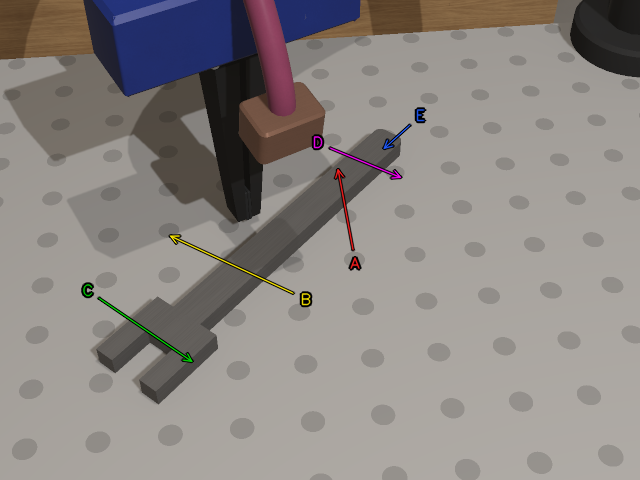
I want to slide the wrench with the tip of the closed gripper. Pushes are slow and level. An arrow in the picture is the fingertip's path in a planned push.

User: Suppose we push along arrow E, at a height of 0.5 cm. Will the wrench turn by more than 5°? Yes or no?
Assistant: No
